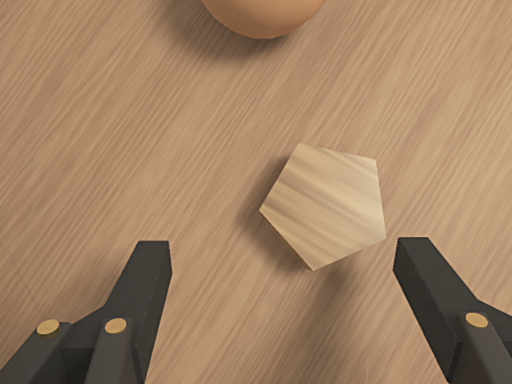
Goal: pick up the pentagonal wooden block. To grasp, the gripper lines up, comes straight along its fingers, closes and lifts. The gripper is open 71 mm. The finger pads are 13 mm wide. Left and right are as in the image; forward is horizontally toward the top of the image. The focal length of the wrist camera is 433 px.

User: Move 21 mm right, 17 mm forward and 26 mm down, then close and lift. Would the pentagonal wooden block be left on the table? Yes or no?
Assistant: No

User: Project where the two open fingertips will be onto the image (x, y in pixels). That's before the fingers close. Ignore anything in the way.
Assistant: (241, 211) and (426, 209)
